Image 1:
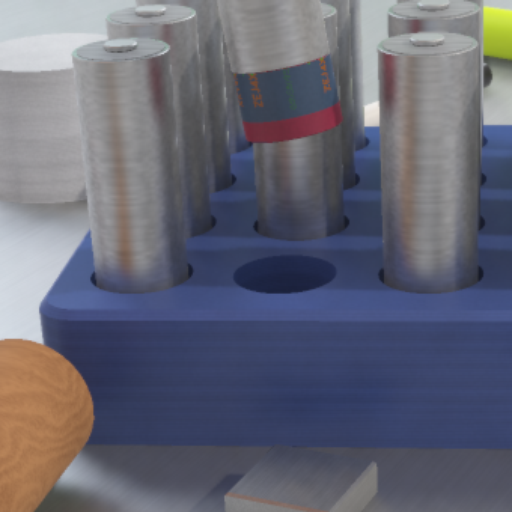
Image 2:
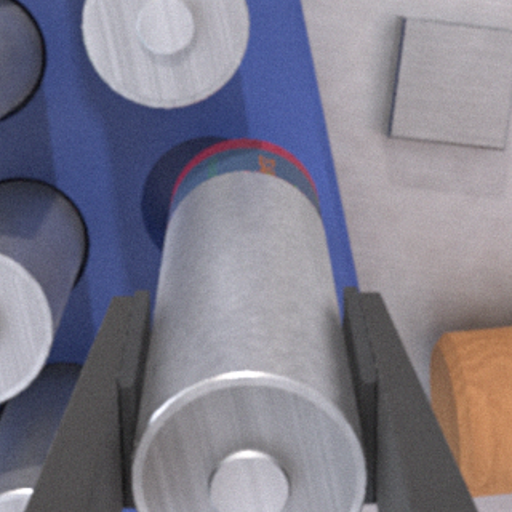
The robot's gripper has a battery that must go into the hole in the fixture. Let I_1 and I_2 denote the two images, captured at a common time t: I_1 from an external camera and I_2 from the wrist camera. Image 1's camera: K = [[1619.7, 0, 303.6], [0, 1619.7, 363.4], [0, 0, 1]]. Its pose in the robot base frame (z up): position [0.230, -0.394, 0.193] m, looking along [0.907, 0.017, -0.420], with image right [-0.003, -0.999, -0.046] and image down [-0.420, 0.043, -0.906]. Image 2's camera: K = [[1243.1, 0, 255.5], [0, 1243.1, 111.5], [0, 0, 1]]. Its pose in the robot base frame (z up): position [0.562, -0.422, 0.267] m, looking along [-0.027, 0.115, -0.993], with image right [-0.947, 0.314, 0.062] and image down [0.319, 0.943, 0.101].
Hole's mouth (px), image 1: [284, 273]
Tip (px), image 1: [294, 130]
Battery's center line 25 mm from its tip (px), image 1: [271, 13]
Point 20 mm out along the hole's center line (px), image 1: [280, 189]
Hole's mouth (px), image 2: [209, 204]
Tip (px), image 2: [245, 208]
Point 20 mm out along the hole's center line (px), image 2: [213, 226]
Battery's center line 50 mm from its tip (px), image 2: [247, 374]
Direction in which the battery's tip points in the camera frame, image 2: [-0.01, -0.27, 0.96]
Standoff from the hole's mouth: 0.0348 m
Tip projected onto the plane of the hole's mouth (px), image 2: [234, 172]
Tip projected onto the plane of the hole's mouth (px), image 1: [302, 282]
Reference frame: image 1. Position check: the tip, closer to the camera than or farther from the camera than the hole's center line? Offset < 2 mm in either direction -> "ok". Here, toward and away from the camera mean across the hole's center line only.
Closer
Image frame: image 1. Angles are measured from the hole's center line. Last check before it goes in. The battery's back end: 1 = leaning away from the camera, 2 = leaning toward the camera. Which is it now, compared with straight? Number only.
1
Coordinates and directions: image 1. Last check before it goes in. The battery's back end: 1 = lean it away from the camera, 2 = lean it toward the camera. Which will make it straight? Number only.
2
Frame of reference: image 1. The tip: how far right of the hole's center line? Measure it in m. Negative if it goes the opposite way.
0.0038
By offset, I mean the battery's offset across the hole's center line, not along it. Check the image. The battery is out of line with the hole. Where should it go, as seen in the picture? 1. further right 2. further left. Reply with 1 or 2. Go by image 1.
2
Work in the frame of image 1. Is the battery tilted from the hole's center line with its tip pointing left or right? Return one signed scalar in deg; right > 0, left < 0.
8
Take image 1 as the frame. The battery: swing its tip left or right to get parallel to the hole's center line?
Left
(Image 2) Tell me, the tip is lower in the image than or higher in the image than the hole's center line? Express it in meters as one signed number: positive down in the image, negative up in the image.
-0.0055
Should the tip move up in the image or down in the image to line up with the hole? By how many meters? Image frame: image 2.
Down, 0.0055 m
